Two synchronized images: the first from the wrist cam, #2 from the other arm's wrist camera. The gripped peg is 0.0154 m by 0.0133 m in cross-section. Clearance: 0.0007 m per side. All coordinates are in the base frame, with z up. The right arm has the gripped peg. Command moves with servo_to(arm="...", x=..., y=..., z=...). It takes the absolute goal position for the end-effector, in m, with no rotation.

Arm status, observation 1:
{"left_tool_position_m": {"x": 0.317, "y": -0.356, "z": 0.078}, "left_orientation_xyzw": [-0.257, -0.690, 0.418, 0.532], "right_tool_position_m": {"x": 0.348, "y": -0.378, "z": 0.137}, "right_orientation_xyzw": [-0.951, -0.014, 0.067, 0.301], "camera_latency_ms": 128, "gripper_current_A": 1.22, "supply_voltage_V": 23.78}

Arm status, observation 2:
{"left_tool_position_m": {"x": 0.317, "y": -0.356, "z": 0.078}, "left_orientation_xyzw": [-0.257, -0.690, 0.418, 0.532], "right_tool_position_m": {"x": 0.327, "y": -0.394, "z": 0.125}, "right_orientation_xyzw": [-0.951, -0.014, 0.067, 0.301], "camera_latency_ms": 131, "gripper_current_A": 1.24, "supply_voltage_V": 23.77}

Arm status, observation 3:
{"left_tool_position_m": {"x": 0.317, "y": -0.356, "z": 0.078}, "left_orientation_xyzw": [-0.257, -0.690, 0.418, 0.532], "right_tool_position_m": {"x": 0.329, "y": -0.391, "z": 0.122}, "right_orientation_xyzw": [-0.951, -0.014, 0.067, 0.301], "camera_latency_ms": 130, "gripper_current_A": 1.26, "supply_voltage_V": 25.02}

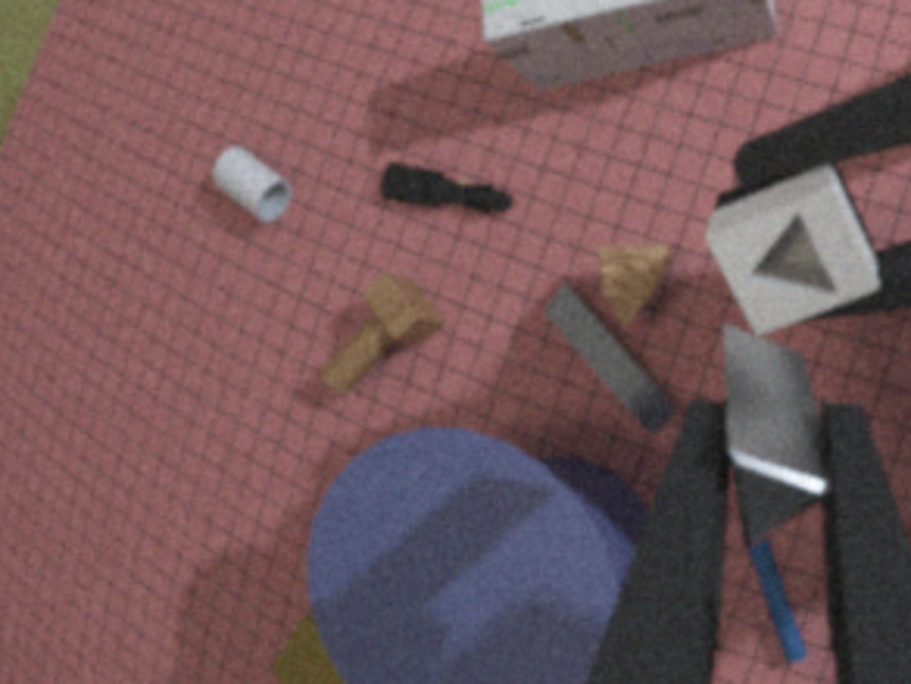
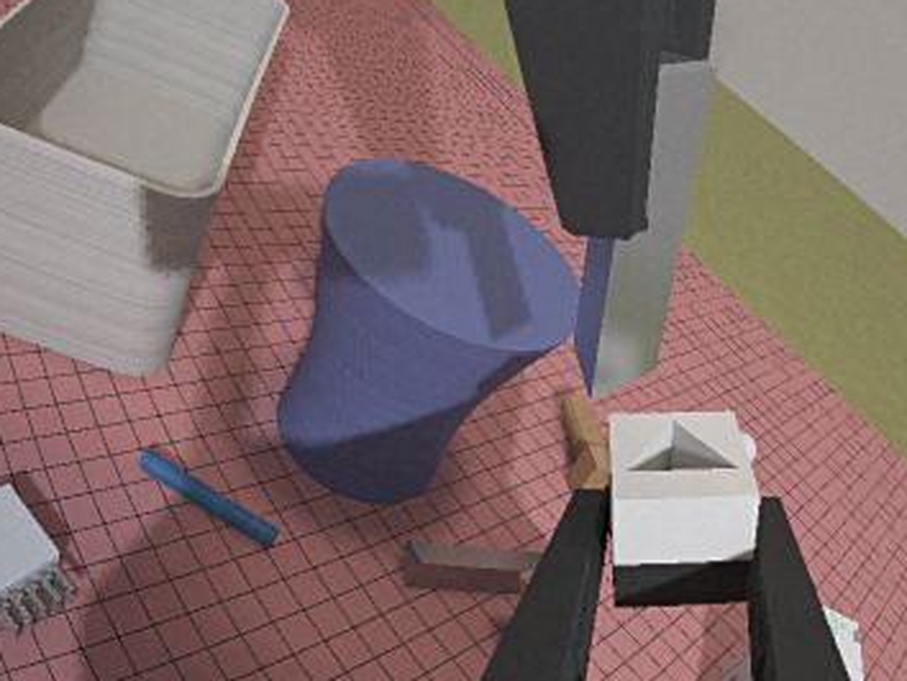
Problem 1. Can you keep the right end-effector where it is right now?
servo_to(arm="right", x=0.329, y=-0.391, z=0.122)

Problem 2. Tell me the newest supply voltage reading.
25.02 V
